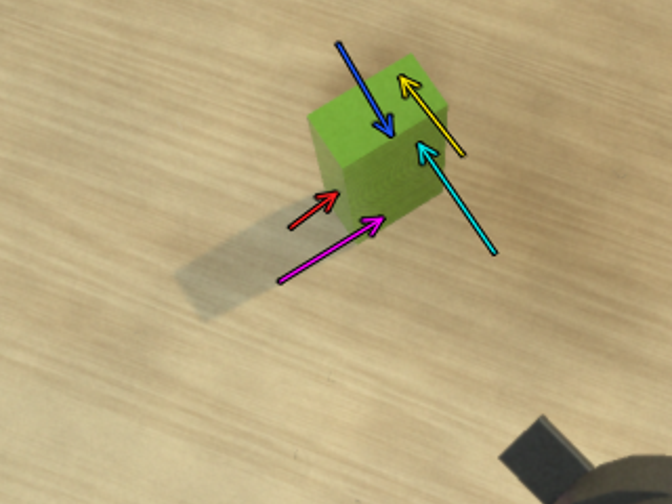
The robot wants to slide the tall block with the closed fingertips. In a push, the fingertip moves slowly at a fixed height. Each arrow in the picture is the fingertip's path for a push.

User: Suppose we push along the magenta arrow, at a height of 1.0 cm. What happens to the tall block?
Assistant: It slides, and turns counterclockwise by about 20° (seen from above).

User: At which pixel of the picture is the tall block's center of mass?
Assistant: (381, 157)

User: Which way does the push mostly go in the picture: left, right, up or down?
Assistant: right

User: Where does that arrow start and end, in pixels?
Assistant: From (280, 281) to (381, 218)
